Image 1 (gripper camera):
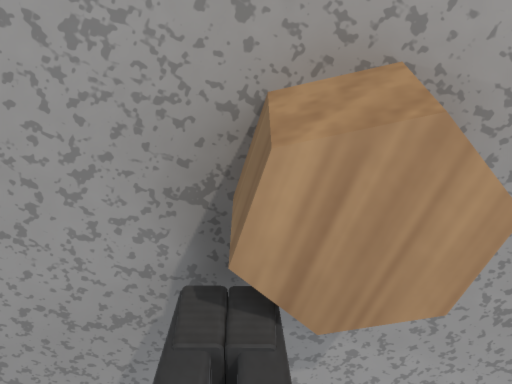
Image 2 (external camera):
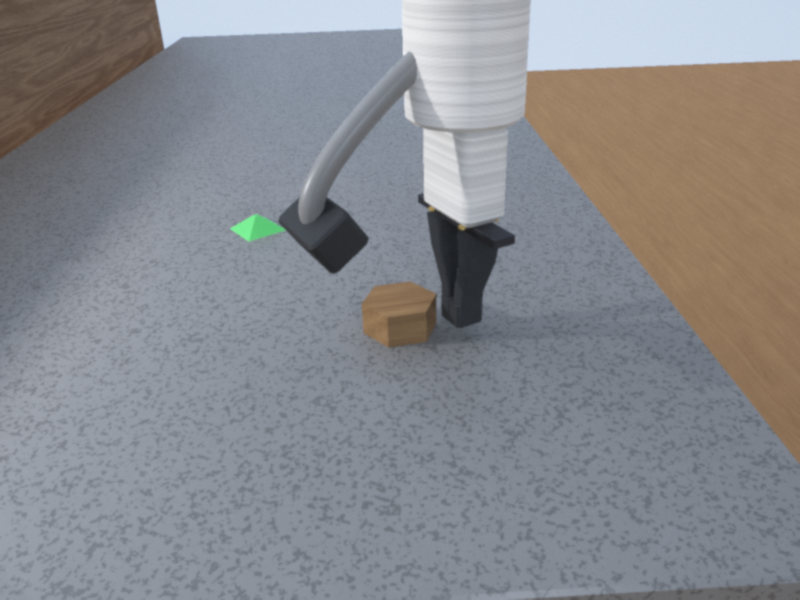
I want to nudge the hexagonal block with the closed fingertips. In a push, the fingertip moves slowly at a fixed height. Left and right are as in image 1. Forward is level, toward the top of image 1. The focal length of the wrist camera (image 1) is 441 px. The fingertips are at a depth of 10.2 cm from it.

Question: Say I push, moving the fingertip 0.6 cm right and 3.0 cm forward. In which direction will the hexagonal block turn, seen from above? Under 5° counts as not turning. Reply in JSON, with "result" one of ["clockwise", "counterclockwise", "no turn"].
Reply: {"result": "clockwise"}
